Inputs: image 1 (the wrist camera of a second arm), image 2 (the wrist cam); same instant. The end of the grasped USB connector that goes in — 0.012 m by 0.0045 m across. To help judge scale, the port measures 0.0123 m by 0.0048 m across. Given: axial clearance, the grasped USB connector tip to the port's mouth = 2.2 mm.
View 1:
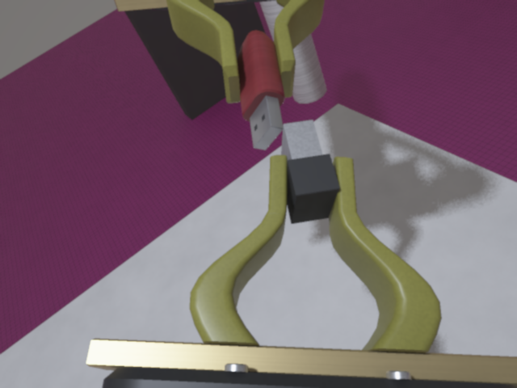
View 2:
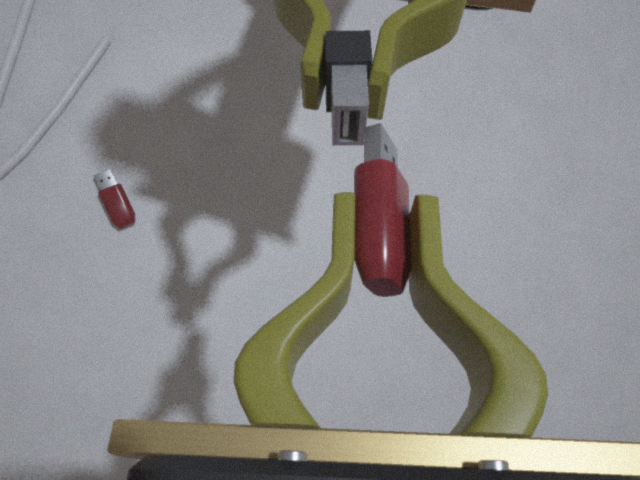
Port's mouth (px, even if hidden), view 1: (295, 137)
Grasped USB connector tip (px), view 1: (268, 138)
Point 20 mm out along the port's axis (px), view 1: (283, 86)
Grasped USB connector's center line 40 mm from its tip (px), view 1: (253, 45)
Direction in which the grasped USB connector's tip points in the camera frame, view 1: [0.12, 0.88, -0.45]
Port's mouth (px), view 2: (349, 126)
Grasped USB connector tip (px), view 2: (381, 138)
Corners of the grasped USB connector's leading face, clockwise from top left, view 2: (363, 126), (380, 121), (397, 149), (381, 153)
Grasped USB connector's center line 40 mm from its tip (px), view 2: (383, 283)
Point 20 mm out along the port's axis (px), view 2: (352, 193)
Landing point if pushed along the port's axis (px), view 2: (380, 131)
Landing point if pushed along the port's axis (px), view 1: (269, 144)
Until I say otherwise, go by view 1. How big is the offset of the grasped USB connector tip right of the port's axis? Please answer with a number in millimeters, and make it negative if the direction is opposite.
-8.3
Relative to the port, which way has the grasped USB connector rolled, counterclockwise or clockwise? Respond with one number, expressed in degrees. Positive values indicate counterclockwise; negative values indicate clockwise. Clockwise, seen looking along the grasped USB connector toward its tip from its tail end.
27
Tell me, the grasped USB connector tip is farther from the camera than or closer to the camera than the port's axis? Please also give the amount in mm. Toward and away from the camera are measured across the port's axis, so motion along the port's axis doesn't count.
Farther, 0.6 mm
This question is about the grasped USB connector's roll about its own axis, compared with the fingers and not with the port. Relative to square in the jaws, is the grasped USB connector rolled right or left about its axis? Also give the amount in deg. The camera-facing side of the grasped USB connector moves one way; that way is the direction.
Right, 27°
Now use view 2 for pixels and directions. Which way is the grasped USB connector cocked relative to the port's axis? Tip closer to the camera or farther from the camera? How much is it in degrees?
0°
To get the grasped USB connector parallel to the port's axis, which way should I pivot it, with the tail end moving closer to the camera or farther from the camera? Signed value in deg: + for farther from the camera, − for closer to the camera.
0
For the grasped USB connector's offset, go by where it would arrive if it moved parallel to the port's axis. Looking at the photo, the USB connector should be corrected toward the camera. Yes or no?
Yes
